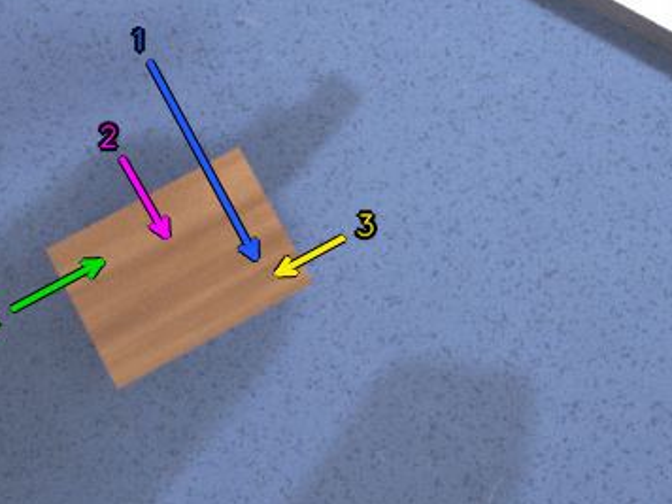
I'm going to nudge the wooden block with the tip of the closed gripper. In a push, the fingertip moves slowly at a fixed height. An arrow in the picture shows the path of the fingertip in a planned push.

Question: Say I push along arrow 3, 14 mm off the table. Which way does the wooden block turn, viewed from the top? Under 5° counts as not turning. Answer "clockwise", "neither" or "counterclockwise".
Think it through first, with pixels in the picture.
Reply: The push goes from [342, 238] to [278, 273].
In the picture, it goes mostly left.
The center of mass is at [181, 264].
The push's line passes below the center of mass.
Pushing left, below the center of mass, turns it clockwise.
Answer: clockwise
